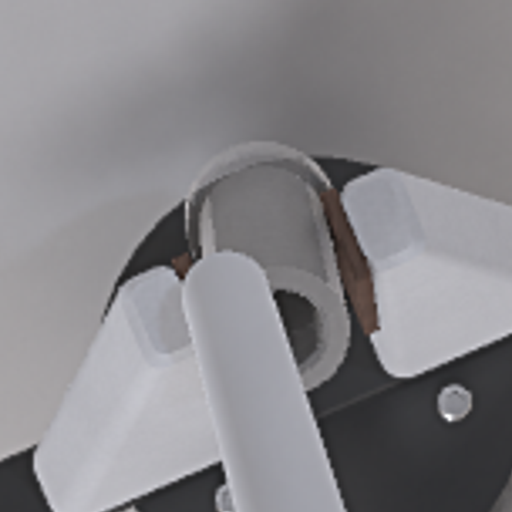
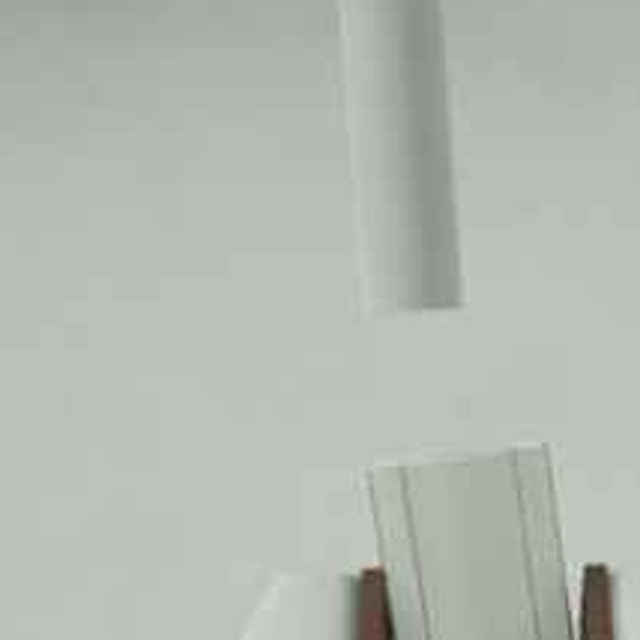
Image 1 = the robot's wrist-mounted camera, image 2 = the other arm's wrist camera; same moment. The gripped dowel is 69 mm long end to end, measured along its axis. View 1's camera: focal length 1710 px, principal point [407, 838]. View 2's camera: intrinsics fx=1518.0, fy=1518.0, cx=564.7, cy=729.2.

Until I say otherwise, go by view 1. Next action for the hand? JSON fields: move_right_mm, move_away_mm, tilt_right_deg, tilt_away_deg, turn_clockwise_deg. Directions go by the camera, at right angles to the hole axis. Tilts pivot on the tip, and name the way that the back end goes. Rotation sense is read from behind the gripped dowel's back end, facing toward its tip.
{"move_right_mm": 4.7, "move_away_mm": 10.5, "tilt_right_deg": -5, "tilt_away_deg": 0, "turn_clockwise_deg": 0}
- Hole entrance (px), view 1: [280, 333]
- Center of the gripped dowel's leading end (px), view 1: [225, 293]
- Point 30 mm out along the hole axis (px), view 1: [306, 494]
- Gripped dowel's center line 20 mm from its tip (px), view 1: [257, 401]
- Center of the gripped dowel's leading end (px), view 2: [414, 311]
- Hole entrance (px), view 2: [456, 454]
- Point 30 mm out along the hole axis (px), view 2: [396, 34]
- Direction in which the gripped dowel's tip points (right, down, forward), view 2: [0.05, 0.97, 0.25]
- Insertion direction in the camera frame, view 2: [0.13, 0.96, 0.23]
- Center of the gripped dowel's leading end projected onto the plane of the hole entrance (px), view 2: [435, 450]
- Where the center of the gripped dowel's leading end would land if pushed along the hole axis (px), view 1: [219, 240]
